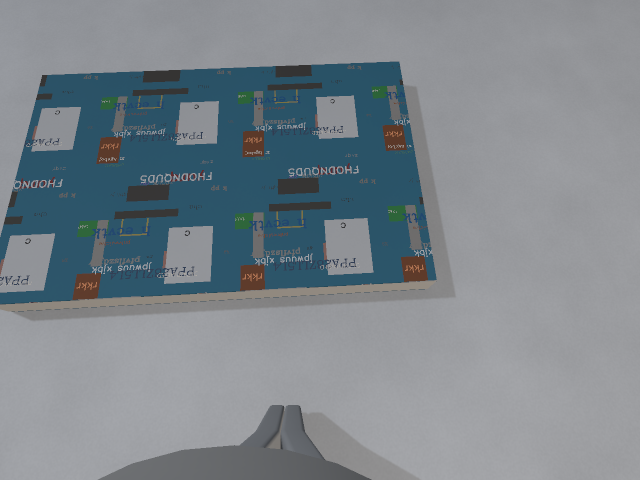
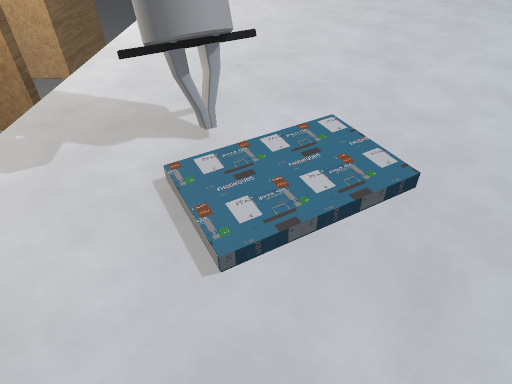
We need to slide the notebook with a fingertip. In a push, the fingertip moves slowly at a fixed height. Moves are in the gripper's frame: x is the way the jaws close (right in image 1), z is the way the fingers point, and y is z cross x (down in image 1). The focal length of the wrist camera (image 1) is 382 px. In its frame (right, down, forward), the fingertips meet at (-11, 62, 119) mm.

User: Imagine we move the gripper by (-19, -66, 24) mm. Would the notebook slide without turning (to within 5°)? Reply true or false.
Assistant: true
